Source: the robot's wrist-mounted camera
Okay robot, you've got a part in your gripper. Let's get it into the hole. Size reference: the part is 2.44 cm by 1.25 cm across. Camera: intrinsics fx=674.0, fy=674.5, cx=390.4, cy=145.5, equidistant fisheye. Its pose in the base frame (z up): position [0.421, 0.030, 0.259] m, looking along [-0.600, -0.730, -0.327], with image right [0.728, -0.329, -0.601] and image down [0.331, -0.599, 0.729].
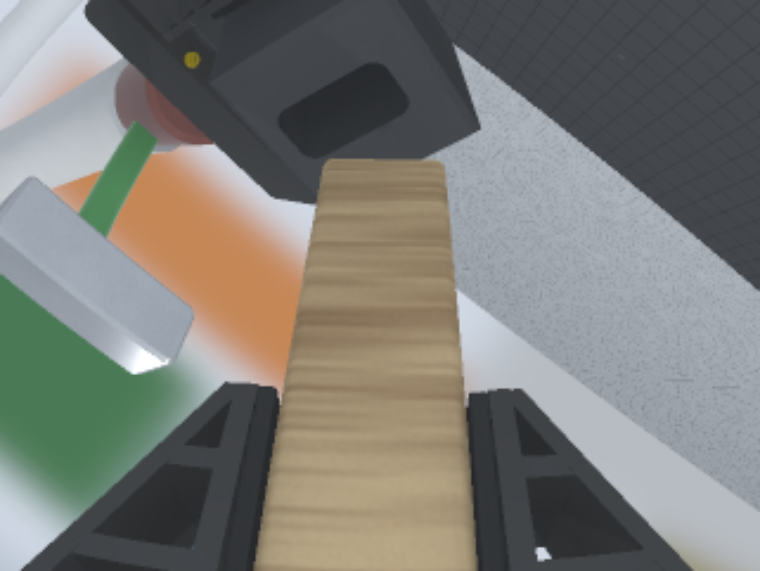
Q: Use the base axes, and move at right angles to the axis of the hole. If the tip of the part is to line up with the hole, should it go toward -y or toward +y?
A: +y

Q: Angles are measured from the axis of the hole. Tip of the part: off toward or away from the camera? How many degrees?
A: Away, 8°

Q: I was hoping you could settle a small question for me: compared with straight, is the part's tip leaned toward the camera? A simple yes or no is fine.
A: No

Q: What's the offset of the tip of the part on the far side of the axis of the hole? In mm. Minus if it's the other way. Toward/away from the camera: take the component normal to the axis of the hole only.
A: 7

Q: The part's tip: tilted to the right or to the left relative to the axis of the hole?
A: Right

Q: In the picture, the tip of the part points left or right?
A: right

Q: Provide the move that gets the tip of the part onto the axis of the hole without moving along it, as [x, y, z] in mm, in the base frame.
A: [-4.2, 9.0, 2.4]

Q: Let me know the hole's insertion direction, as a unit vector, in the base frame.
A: [-0.74, -0.17, -0.65]

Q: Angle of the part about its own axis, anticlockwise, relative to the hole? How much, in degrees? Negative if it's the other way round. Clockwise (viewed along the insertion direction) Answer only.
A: -31

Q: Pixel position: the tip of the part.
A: (384, 185)

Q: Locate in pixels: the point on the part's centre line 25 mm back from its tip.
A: (380, 266)

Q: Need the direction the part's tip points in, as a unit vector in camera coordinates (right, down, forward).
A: [0.02, -0.50, 0.86]

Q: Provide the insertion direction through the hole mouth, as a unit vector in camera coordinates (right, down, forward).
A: [-0.09, -0.62, 0.78]

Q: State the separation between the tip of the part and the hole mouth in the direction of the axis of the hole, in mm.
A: 16

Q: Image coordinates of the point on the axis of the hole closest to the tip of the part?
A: (345, 161)

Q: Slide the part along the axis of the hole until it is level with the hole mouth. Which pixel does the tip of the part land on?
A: (378, 136)
